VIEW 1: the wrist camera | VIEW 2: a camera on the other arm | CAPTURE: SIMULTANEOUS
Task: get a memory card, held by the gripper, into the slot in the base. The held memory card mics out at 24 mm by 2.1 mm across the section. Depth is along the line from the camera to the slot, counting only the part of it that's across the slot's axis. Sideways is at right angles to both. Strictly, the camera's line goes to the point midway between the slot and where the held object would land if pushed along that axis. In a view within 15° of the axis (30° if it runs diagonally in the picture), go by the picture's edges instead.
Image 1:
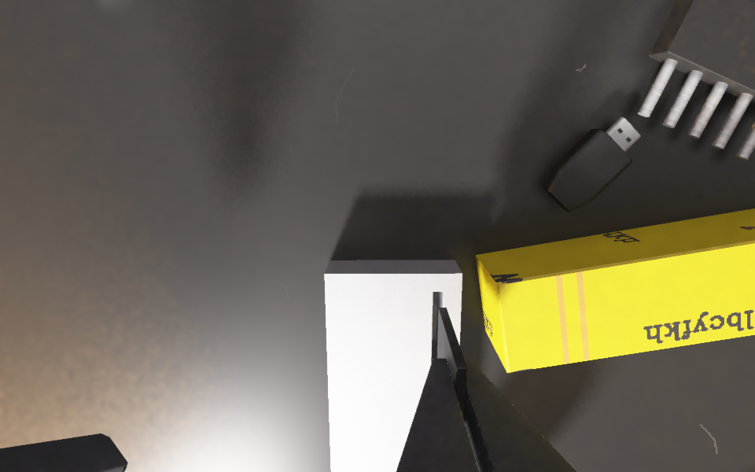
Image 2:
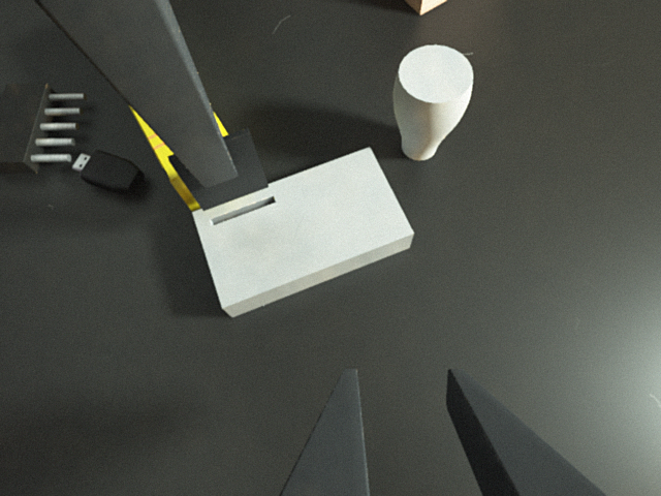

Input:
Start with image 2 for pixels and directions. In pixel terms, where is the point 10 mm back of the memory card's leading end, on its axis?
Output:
(228, 182)
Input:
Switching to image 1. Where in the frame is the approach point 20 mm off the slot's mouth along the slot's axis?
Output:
(446, 365)
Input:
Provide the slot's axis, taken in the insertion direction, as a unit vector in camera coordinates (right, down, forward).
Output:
[0.01, -0.23, 0.97]
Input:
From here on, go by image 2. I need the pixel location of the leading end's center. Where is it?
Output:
(235, 196)
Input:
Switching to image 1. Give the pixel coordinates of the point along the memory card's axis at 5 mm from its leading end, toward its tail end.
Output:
(443, 357)
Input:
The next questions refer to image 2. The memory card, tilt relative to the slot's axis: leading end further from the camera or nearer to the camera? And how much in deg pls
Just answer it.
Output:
Further, 0.4°
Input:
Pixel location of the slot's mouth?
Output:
(243, 210)
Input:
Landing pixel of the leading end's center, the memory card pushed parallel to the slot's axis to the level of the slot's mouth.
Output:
(242, 211)
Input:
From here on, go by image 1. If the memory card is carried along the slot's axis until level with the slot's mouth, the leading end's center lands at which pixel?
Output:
(436, 331)
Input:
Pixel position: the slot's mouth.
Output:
(437, 331)
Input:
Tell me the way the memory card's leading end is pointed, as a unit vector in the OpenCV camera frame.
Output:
[0.01, -0.23, 0.97]
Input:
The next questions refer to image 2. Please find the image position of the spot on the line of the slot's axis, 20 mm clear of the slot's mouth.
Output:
(229, 183)
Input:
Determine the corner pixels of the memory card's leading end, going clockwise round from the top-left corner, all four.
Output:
(202, 206), (267, 182), (269, 187), (203, 211)
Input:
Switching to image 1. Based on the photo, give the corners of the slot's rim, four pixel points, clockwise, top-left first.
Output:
(433, 291), (443, 291), (441, 369), (431, 369)
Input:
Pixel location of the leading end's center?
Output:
(441, 348)
